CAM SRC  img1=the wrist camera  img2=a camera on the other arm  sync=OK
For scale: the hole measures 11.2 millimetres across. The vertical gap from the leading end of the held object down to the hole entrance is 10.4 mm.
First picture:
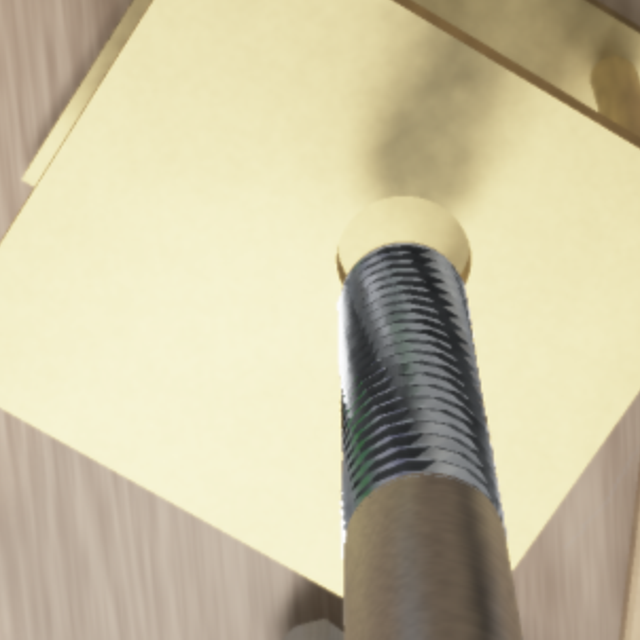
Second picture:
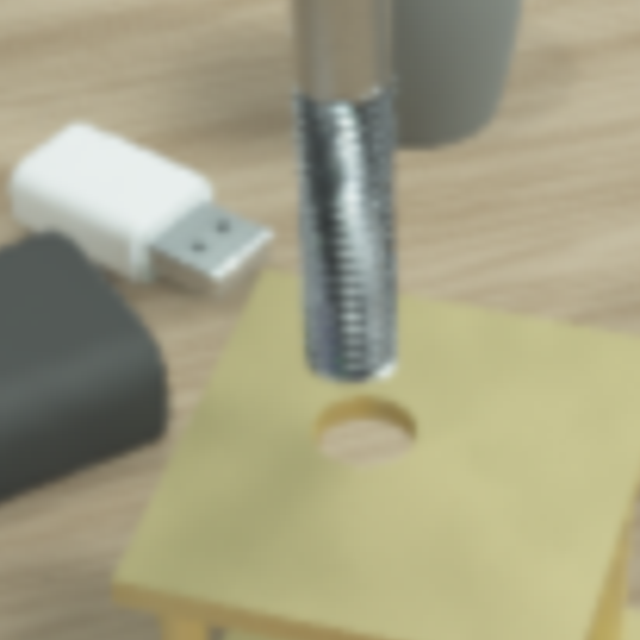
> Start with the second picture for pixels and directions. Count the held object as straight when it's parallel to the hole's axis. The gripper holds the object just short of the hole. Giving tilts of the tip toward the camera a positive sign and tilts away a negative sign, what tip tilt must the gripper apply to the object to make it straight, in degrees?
-2°
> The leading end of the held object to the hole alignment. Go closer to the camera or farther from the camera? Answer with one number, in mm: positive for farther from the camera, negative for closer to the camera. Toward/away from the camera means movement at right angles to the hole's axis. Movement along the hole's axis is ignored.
0.5
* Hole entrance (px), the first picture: [403, 259]
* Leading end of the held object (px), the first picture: [402, 298]
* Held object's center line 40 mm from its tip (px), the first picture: [429, 599]
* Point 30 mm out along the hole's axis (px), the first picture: [403, 446]
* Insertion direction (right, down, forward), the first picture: [-0.02, -0.20, 0.98]
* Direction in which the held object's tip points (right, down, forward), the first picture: [-0.06, -0.19, 0.98]
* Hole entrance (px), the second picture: [364, 430]
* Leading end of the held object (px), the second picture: [351, 358]
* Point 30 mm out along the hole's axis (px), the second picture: [365, 204]
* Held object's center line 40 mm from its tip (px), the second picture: [340, 29]
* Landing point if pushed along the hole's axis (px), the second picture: [351, 433]
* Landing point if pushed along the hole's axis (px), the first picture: [403, 243]
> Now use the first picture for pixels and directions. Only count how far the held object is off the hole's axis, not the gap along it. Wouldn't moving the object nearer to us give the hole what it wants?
No
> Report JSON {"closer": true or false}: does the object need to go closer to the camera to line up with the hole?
{"closer": false}
